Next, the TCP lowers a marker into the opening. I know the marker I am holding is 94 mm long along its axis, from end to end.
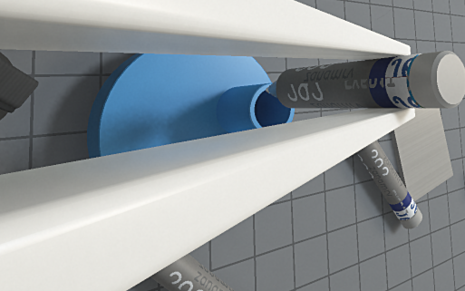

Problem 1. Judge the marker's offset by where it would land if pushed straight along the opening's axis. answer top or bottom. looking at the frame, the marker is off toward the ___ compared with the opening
top
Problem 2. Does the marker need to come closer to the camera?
No.
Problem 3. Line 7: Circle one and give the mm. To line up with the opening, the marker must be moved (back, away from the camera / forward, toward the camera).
Back, away from the camera, 6 mm
